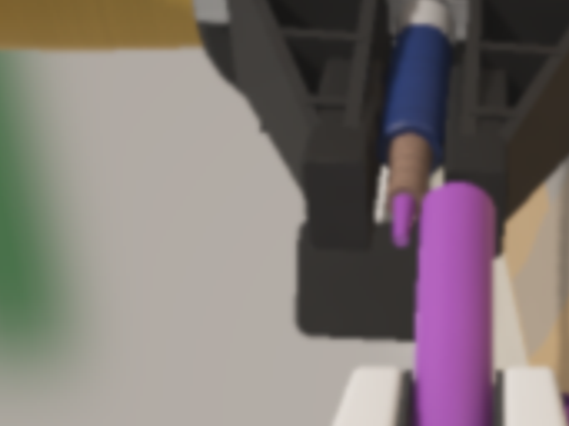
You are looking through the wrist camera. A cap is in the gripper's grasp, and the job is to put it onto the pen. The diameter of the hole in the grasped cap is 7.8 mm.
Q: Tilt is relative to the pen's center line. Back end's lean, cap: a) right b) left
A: a
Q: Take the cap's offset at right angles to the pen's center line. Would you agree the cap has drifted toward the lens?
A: Yes
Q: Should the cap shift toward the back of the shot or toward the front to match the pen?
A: Toward the back
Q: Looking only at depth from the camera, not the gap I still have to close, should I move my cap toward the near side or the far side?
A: Toward the far side.
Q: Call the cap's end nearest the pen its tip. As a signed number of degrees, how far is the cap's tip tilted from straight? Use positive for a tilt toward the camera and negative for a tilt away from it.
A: +9.4°
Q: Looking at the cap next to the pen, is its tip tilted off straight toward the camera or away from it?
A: Its tip is tilted off toward the camera.
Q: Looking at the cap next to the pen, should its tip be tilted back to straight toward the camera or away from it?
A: Its tip should be tilted back away from the camera.
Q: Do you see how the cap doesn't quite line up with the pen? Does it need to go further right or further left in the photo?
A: It needs to go further left.
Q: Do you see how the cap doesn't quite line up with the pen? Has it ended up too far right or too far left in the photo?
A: It's ended up too far right.
